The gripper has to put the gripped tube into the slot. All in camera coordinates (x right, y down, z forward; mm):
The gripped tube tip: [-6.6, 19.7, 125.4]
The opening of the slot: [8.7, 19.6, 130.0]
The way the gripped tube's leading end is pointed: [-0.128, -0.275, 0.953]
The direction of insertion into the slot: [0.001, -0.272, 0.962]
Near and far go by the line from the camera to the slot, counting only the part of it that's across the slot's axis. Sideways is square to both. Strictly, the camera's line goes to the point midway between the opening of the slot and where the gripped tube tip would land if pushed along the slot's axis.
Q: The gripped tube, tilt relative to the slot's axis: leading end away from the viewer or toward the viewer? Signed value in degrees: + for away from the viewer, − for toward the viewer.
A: -0.4
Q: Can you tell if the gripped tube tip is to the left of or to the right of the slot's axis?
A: left
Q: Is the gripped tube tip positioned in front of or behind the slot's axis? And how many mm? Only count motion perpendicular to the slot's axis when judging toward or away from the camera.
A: in front, 1.4 mm
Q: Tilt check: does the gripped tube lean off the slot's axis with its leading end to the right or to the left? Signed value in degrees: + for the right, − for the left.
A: -7.4
